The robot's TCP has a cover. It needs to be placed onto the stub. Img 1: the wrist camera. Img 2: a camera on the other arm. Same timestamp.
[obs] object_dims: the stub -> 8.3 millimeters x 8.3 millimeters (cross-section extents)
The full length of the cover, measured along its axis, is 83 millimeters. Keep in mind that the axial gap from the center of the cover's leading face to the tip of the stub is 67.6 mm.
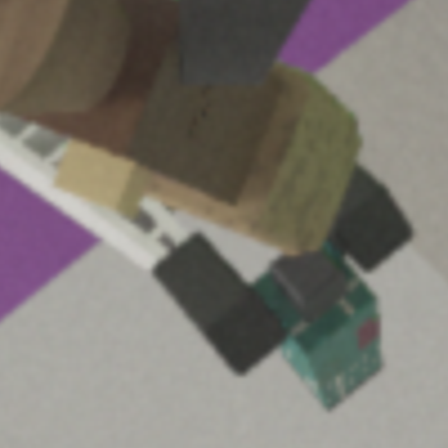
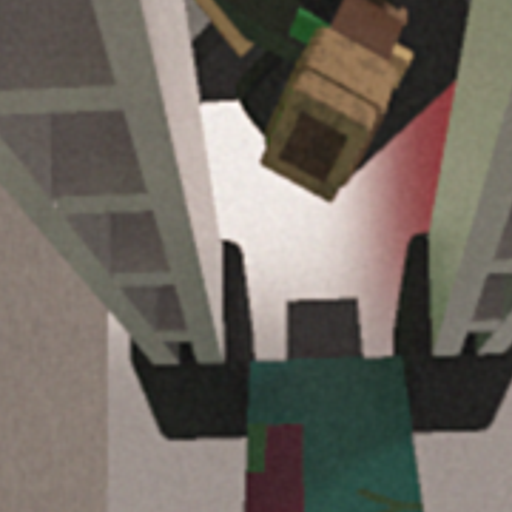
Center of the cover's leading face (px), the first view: (285, 172)
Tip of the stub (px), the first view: (305, 267)
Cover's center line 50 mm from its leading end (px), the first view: (159, 95)
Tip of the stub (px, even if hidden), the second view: (322, 328)
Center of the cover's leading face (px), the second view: (313, 147)
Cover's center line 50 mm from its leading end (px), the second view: (354, 53)
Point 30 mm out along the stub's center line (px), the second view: (317, 227)
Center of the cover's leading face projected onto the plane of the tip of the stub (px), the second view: (322, 346)
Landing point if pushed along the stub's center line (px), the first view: (315, 278)

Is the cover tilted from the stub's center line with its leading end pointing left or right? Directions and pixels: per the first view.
Right

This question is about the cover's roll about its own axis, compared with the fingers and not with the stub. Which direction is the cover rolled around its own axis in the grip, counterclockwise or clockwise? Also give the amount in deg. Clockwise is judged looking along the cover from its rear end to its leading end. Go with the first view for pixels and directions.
Clockwise, 22.6°

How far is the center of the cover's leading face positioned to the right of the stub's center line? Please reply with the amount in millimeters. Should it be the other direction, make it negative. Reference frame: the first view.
1.4

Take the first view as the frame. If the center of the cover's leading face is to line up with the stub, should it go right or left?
Left

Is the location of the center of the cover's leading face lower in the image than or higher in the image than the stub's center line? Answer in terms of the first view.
Lower

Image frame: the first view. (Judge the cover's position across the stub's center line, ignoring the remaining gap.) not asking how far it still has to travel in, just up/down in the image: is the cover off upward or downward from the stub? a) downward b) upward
a

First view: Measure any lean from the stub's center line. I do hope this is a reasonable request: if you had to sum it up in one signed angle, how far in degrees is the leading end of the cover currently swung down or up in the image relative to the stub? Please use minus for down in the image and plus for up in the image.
+5.9°

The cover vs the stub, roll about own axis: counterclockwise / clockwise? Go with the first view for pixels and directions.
Counterclockwise

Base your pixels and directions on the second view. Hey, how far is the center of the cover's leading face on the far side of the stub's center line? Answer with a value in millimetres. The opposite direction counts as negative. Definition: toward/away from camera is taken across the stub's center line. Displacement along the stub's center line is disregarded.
2.2

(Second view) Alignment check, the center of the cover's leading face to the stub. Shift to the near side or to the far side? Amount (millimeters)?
Near side, 2.2 mm
